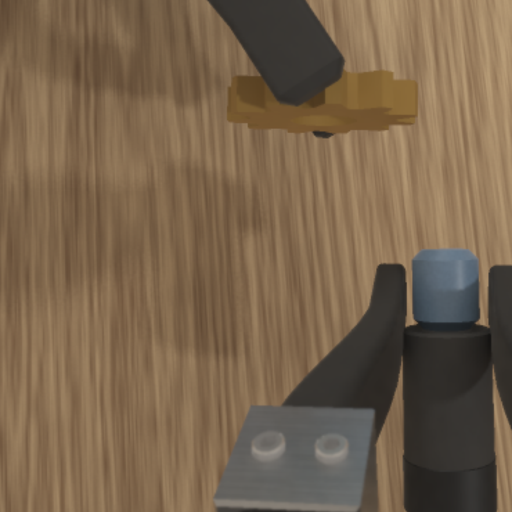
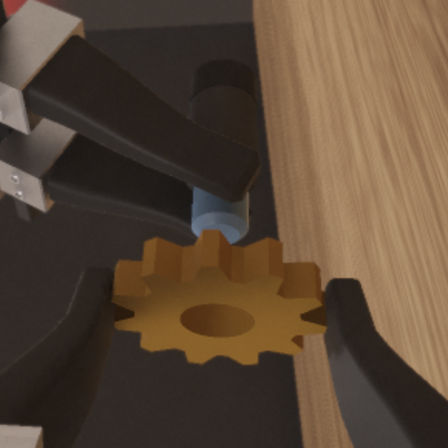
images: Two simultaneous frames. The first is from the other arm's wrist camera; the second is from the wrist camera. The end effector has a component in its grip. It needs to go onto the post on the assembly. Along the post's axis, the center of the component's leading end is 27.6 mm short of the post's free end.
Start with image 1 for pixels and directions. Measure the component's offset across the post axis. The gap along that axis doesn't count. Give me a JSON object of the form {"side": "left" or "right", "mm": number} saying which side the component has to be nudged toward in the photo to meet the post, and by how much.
{"side": "right", "mm": 25}
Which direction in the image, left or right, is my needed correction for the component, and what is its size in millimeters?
Right, 25 mm
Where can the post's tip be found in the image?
(444, 249)
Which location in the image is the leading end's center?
(323, 120)
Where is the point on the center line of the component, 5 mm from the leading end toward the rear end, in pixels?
(323, 97)
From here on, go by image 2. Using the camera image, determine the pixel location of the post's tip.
(219, 234)
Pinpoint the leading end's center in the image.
(218, 286)
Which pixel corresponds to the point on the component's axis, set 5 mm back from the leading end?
(217, 310)
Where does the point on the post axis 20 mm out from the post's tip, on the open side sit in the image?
(217, 310)
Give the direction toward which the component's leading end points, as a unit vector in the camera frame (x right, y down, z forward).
[0.08, -0.77, 0.63]
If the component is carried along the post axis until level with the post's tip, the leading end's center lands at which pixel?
(221, 172)
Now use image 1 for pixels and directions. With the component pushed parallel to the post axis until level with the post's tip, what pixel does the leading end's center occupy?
(324, 250)
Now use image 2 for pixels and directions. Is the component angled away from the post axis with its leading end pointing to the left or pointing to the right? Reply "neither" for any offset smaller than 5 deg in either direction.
neither
